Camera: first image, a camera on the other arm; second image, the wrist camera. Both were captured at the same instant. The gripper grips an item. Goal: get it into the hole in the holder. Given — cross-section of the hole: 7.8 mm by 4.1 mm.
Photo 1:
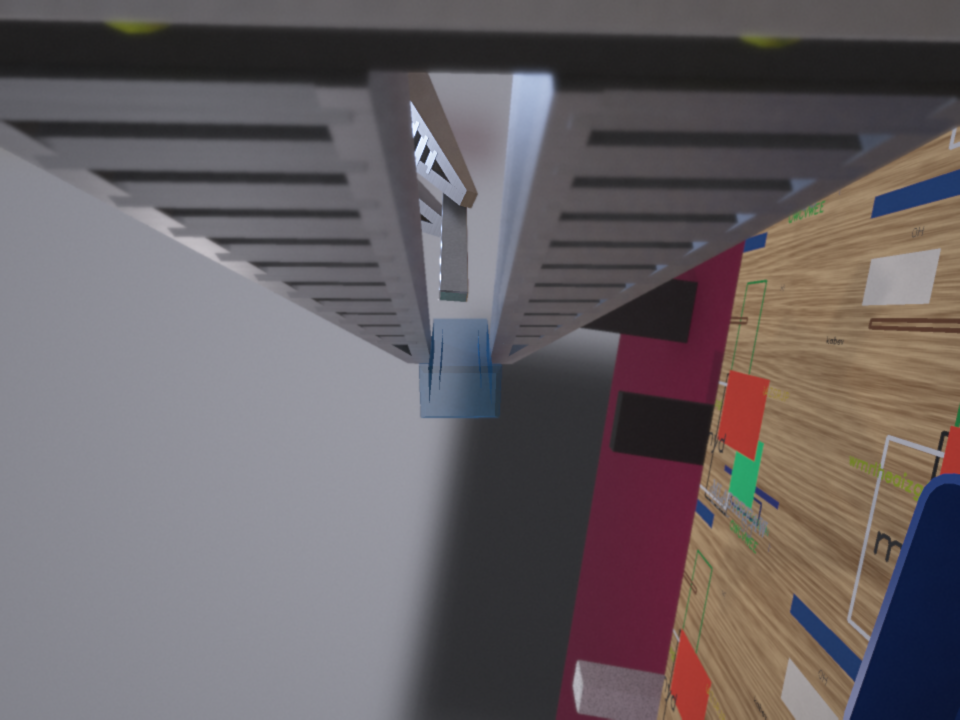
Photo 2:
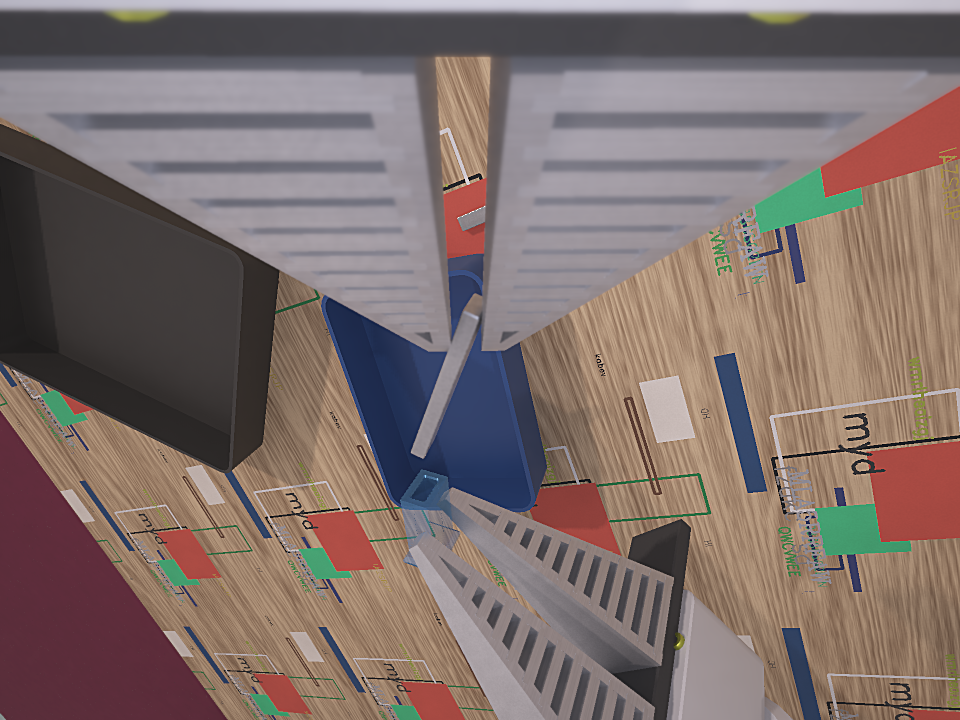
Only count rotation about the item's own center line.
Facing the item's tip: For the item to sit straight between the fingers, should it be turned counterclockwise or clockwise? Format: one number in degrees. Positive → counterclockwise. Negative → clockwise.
-20
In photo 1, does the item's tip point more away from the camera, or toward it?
Toward
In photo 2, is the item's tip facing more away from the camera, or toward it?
Away
